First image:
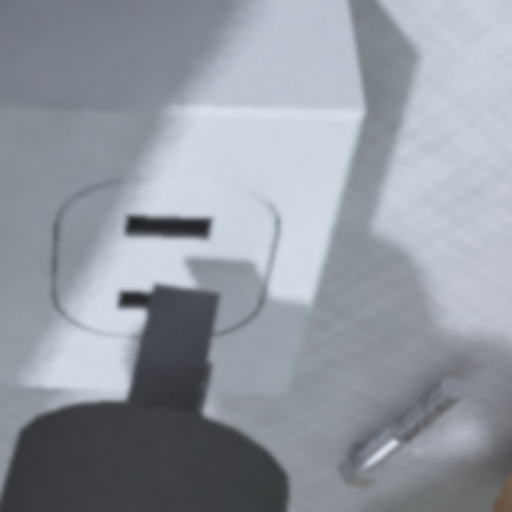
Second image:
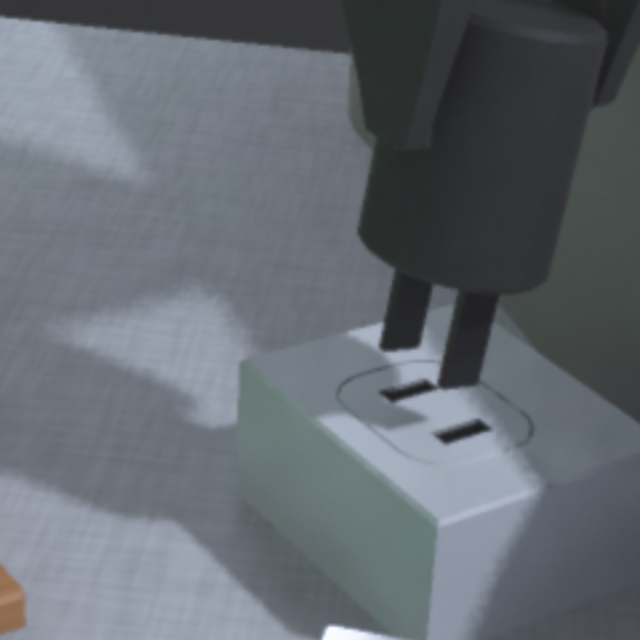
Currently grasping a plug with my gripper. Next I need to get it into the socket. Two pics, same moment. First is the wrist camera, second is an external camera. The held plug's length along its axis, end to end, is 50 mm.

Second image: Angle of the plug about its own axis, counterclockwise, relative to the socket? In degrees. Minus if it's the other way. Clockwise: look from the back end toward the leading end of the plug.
3

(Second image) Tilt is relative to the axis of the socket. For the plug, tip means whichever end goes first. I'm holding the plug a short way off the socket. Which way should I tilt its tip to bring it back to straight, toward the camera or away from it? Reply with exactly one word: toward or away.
away

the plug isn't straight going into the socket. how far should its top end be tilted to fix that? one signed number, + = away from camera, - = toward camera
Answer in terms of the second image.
-8°

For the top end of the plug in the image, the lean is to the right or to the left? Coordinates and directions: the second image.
right

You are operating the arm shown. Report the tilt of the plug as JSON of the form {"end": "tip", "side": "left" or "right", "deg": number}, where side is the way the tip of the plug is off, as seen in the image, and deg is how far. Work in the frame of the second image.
{"end": "tip", "side": "left", "deg": 7}

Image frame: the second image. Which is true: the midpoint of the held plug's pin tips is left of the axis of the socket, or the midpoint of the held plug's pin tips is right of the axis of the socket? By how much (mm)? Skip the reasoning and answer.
Left, 1.6 mm

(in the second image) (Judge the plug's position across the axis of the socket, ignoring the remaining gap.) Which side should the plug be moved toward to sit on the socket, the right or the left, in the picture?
right

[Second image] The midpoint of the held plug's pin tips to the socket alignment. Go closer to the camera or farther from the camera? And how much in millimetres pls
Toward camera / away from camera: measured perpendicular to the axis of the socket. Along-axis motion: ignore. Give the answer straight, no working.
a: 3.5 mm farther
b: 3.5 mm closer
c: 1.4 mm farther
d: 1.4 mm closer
c
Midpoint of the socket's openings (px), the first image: x=163, y=265
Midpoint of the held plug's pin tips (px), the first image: x=184, y=325
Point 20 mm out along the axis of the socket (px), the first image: x=163, y=438
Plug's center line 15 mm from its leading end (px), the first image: x=155, y=459
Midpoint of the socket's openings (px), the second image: x=435, y=410
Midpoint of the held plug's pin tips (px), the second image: x=427, y=368
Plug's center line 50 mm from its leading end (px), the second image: x=508, y=4
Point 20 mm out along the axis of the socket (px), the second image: x=446, y=281
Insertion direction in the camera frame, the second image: [-0.10, 0.82, 0.56]
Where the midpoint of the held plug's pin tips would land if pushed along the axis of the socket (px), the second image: x=423, y=414
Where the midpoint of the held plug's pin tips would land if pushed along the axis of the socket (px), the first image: x=183, y=265

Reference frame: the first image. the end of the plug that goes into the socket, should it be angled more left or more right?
left

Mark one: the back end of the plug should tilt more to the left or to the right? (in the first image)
right
